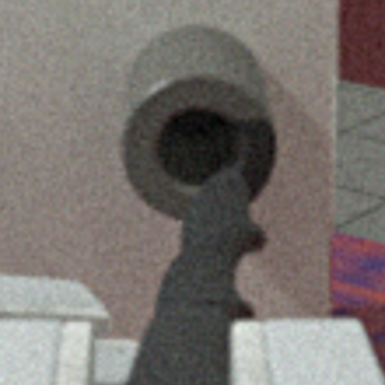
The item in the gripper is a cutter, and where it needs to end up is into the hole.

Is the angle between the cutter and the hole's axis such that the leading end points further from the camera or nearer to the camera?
further
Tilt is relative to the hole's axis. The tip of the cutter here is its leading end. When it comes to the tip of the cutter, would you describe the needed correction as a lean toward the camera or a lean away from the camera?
Toward
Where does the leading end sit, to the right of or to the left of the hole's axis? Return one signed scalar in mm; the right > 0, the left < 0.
3.1
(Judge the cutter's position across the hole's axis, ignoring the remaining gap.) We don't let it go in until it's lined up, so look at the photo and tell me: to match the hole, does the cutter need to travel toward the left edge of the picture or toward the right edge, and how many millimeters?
Toward the left edge, 3.1 mm
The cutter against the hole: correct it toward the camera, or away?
toward the camera
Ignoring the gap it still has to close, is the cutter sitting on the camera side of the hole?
No
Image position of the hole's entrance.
(199, 149)
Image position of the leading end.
(231, 207)
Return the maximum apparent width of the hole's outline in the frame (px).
83 px
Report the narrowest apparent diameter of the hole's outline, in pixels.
79 px
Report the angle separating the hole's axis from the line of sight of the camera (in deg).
18°
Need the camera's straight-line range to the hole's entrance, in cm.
19.0 cm
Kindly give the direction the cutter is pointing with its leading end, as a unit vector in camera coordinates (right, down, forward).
[0.11, -0.14, 0.98]
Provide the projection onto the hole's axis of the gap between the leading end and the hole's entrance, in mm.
8.1 mm
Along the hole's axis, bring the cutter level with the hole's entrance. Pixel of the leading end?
(228, 183)
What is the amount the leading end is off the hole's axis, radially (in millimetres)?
5.4 mm
